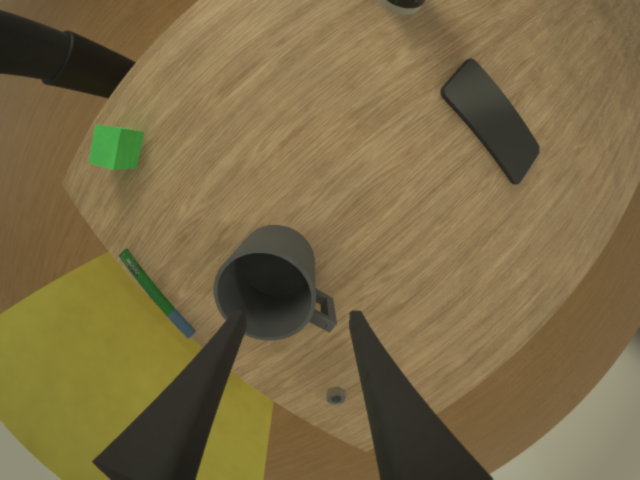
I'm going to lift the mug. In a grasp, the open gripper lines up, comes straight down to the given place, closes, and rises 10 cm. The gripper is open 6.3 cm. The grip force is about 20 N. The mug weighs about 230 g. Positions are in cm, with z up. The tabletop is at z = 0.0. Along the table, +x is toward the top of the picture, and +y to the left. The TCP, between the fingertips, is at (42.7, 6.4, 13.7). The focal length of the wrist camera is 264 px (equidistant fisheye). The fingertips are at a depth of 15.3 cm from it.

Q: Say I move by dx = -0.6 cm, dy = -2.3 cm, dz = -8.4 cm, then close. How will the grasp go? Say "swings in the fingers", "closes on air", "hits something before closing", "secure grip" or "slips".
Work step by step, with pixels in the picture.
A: Open fingertips: (293, 274) and (362, 274)
Their height above the table: 5.3 cm
Way in: clear.
The fingers overlap it by 3.1 cm from their tips.
Width at the pads: 0.4 cm
Once gripped, the pads press on it head-on.
Weight: about 230 g
Center of mass: (276, 278), 3.7 cm horizontally from the middle of where it's gripped
The pads can hold that.
Answer: secure grip
